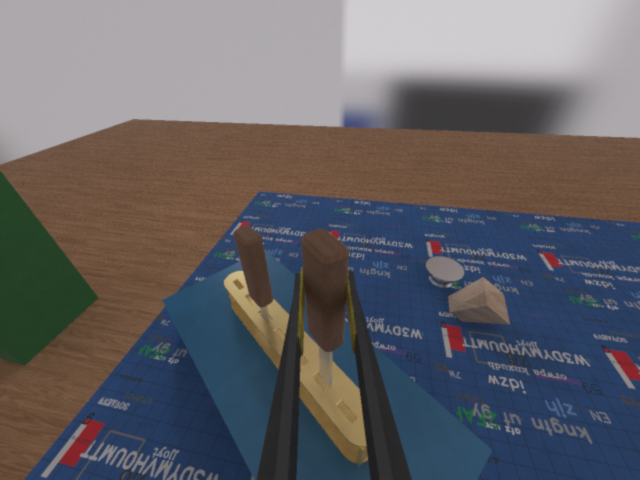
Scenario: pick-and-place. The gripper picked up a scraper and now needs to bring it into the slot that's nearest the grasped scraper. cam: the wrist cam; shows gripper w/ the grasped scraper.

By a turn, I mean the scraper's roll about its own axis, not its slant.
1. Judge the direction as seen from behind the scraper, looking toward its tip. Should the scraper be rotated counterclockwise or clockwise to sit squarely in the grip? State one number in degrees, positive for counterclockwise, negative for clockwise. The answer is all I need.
-32.0
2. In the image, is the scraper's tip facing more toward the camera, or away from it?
away
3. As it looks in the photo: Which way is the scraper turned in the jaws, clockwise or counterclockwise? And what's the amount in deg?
counterclockwise, 32.0°
